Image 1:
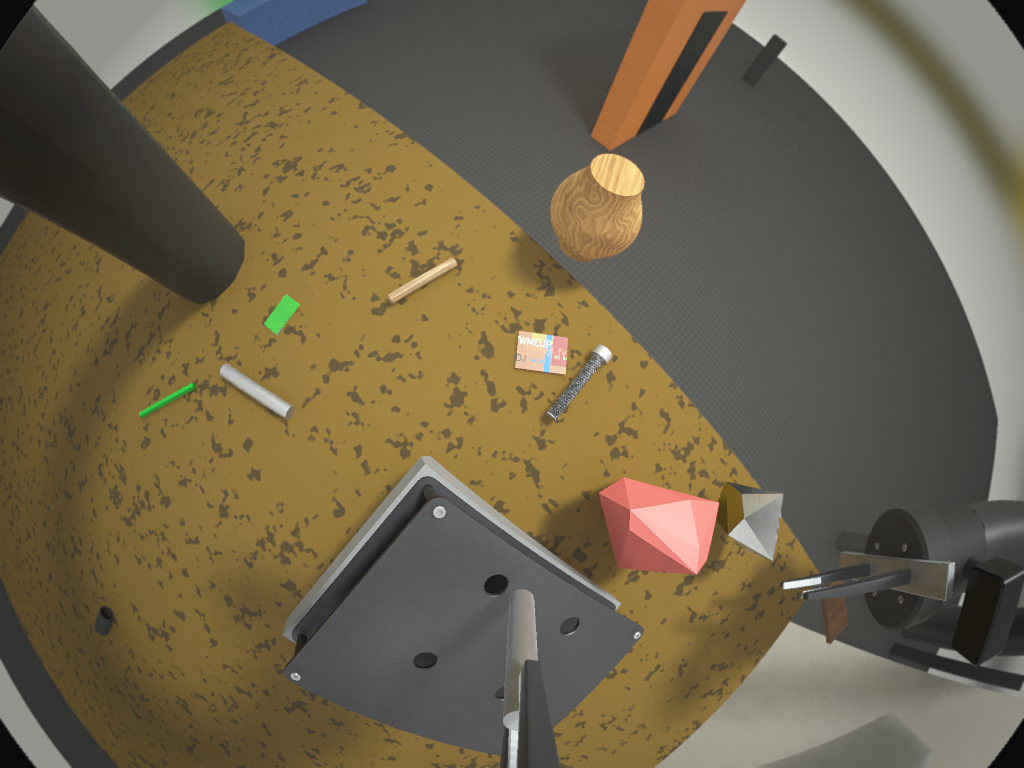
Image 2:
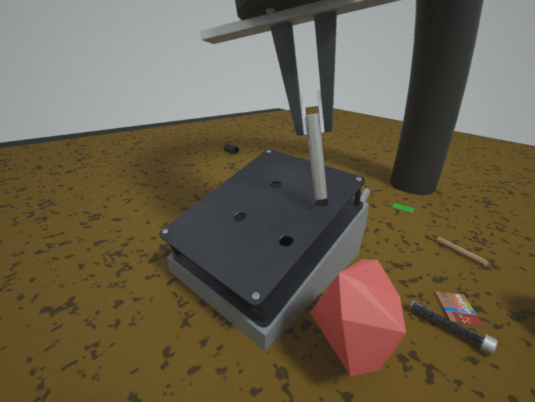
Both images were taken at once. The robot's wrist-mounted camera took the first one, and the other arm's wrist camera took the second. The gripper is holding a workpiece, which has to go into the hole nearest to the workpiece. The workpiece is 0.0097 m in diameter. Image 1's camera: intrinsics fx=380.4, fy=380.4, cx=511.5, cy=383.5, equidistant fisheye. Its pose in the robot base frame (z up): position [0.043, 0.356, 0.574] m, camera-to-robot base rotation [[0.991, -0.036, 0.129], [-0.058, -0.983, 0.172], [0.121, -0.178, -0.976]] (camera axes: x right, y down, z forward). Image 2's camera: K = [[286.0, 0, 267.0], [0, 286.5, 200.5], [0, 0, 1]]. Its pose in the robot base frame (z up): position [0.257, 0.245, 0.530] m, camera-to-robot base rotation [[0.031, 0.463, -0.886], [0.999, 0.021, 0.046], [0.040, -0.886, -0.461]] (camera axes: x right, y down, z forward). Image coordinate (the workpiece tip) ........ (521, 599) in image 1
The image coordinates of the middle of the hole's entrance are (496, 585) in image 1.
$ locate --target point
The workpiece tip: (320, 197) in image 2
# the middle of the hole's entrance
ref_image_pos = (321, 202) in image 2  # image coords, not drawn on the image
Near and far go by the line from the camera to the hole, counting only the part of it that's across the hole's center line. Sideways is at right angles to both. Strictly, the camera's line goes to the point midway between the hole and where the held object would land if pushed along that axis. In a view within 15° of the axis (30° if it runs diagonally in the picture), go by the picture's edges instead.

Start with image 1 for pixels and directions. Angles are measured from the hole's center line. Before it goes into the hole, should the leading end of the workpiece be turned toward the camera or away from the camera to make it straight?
toward
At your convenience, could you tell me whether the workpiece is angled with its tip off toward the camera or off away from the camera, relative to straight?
Away
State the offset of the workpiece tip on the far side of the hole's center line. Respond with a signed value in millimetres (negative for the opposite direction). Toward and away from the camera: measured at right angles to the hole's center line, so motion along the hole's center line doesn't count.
+4
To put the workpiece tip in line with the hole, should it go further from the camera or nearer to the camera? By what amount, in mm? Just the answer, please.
Nearer, 4 mm
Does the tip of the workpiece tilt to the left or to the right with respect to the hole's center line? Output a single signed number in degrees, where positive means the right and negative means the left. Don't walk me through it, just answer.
+19
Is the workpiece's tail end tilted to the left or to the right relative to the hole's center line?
Left
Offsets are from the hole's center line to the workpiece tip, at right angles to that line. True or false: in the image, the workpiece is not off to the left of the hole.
True
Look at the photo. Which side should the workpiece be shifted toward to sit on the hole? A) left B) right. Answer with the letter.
A
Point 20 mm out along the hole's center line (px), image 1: (514, 611)
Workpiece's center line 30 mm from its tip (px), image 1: (521, 647)
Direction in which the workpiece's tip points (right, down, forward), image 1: [0.02, -0.02, 1.00]
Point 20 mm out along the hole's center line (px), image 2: (320, 182)
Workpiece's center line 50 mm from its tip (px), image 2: (314, 131)
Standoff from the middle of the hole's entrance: 11 mm
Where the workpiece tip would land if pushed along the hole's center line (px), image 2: (321, 207)
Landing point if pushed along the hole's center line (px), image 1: (511, 586)
